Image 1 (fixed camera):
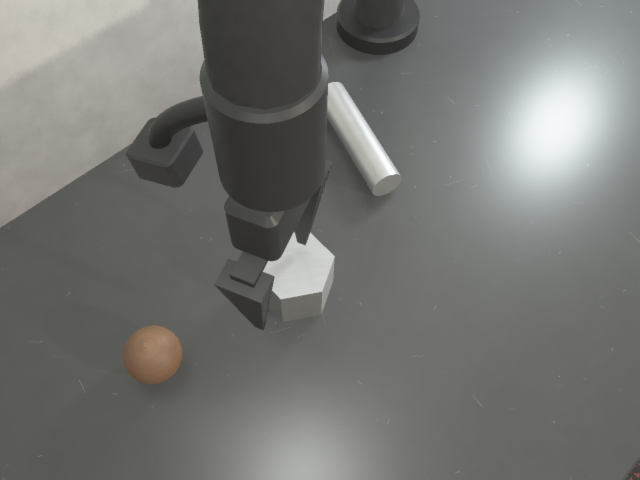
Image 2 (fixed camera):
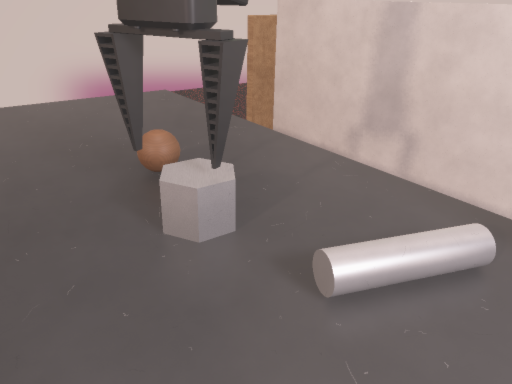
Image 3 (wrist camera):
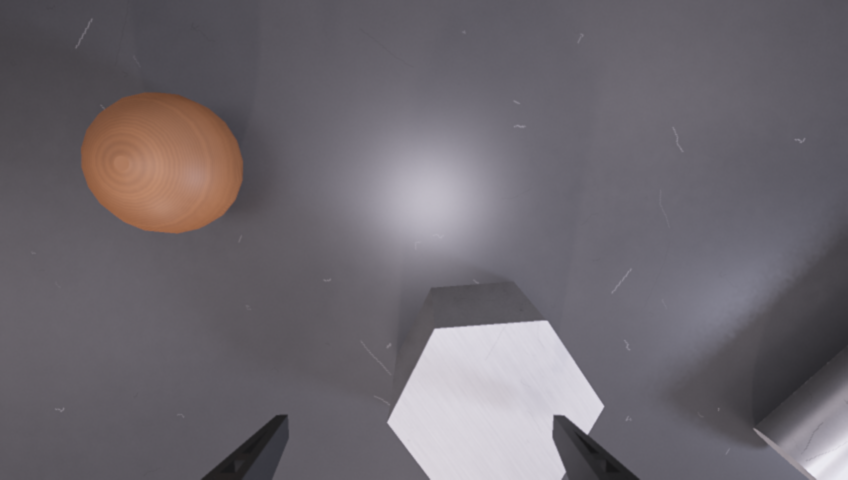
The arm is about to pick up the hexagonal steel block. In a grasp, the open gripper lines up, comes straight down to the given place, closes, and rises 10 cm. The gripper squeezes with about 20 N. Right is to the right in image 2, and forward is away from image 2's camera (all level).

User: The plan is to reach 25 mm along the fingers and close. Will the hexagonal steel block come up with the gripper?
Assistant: No.
